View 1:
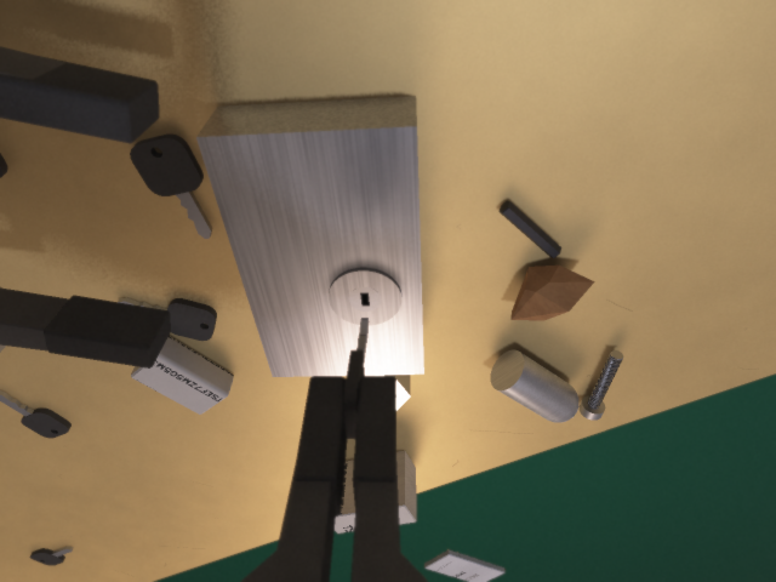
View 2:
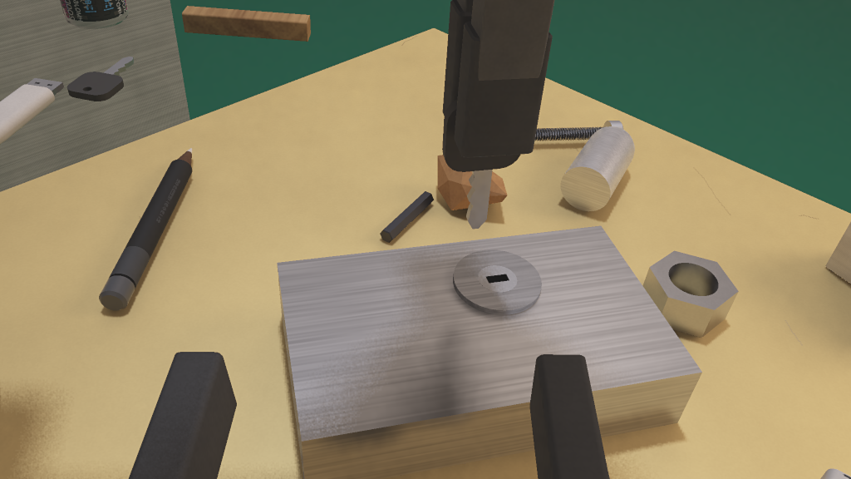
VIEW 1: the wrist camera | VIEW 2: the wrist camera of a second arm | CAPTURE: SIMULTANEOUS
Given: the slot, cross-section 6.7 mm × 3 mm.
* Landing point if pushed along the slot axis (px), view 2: [467, 277]

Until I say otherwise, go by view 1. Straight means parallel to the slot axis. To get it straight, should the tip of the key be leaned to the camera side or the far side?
Lean it 2° to the camera side.
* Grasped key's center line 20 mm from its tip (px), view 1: [359, 364]
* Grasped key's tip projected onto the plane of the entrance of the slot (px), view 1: [368, 280]
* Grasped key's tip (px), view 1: [365, 319]
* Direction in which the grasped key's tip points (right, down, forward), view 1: [0.06, -0.62, 0.78]
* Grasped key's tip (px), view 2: [474, 226]

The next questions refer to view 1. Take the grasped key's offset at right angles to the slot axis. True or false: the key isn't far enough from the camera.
True

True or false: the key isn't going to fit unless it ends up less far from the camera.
False
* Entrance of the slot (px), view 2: [497, 278]
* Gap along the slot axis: 20 mm
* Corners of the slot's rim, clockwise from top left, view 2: [485, 276], [506, 274], [509, 280], [488, 283]
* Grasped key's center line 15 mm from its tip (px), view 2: [478, 184]
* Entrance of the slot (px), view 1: [365, 299]
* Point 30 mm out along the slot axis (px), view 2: [511, 199]

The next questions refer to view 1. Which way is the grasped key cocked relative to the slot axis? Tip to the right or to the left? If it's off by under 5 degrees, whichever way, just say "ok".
ok

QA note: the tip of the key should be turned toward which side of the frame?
Left
